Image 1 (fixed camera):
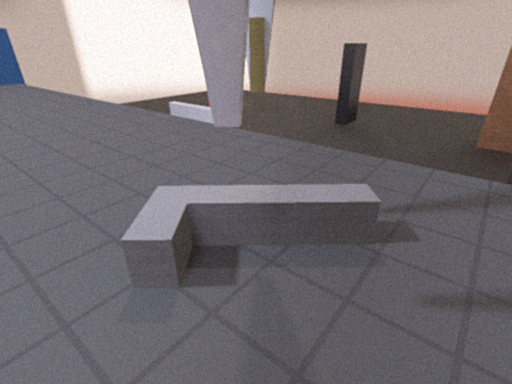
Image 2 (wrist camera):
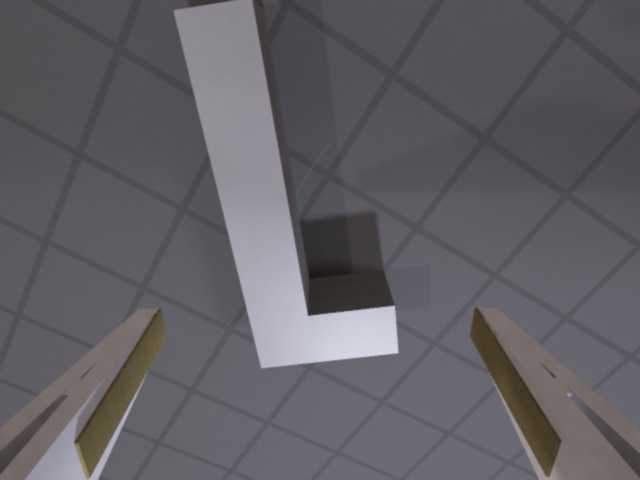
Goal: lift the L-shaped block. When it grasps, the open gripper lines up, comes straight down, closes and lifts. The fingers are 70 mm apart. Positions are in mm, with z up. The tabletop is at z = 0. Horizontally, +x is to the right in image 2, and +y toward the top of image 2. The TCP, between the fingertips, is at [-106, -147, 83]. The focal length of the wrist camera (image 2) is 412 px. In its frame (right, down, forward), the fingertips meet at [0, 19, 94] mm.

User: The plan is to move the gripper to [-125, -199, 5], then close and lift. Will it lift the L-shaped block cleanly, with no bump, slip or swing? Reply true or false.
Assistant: false

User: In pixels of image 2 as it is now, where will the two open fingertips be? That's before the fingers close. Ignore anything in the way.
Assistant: [198, 318] and [354, 317]

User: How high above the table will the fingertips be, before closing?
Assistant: 5 mm

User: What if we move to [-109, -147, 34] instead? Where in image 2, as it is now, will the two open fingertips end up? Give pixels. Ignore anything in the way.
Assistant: [206, 237] and [415, 236]

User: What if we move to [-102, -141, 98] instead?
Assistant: [155, 346] and [527, 345]
